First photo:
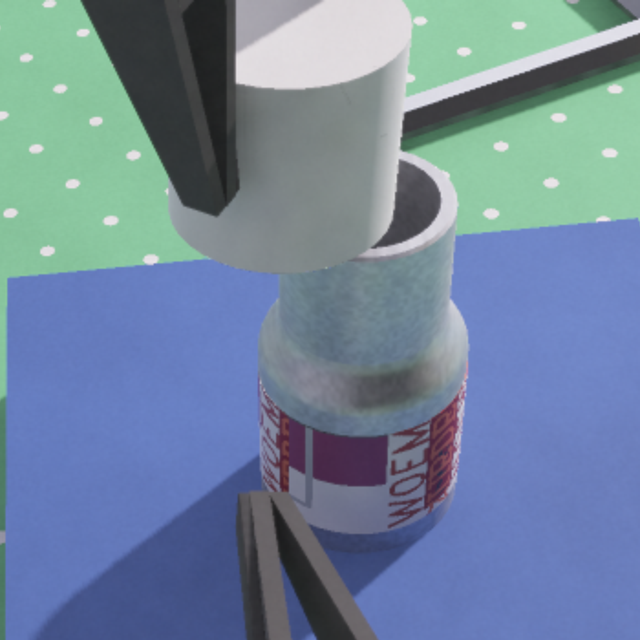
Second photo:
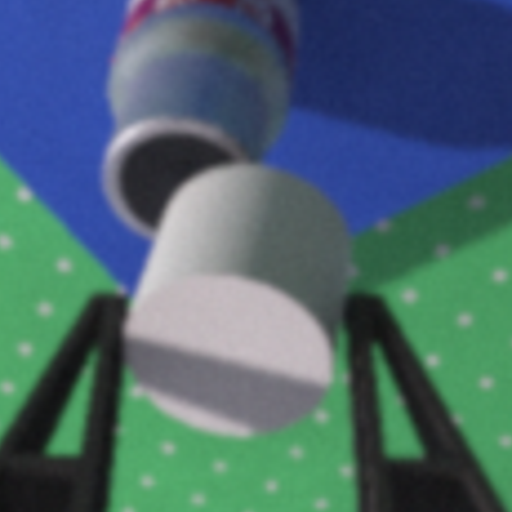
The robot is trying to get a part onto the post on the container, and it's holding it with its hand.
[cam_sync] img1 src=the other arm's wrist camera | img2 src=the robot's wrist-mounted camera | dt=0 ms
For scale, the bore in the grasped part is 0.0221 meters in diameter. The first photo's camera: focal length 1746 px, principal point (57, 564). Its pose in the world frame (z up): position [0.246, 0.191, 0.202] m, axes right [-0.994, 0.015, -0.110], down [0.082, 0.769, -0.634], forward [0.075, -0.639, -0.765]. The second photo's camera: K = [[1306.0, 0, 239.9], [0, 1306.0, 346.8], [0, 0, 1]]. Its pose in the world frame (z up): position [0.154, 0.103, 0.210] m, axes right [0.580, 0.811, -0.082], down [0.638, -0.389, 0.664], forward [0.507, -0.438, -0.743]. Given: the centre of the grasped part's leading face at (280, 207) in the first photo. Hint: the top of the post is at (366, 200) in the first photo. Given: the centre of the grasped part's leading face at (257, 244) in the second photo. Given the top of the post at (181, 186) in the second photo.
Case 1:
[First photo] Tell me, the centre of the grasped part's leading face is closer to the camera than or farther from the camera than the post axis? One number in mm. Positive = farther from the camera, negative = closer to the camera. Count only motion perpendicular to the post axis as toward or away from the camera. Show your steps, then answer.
The first photo: leading end at (280, 207), post at (366, 200)
The second photo: leading end at (257, 244), post at (181, 186)
Let g be the gap along the axis, d the offset away from the first photo's camera, and s the offset to the right in the first photo
s ≈ -9.7 mm
In the first photo it looks -0.7 mm out along the axis: 0.78 g + 0.63 d + 0.02 s = -0.7
In the second photo it looks 11.1 mm across the axis (right is positive): -0.77 d - 0.64 s = 11.1
Solving: g = 4.5 mm, d = -6.4 mm
=> -6.4
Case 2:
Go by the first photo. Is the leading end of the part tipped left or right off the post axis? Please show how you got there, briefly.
Leading end at (280, 207)
20 mm back along its center line: (287, 45)
If it were straight, that would be at (277, 53)
The difference has a component of 9.3 px right
At about 9.81 px/mm, that's 9.3 / 9.81 = 0.9 mm
Its back end leans asin(0.9 / 20) = 3° that way, so its leading end points left
=> left
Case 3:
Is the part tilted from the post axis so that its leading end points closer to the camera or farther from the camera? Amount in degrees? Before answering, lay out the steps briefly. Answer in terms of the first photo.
If it were straight, the part would be seen about 51° from end-on
It's seen about 55° from end-on
Its back end leans 55 - 51 = 4° farther from the camera, so its leading end points closer to the camera
=> 4° closer
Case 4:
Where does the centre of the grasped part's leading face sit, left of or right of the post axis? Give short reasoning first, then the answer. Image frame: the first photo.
Leading end at (280, 207), post at (366, 200)
Gap along the axis ≈ 4.5 mm
Pushed straight on, it lands at (280, 238)
Its miss has a component of 85.9 px left
Scale that way ≈ 8.87 px/mm
Offset = 85.9 / 8.87 = 9.7 mm
=> left
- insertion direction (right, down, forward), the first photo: [0.11, 0.63, 0.77]
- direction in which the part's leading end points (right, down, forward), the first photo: [0.06, 0.69, 0.73]
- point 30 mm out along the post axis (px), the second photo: (150, 339)
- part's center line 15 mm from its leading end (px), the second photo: (237, 318)
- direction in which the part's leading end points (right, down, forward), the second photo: [0.17, -0.65, 0.74]
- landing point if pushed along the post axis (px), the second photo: (259, 224)
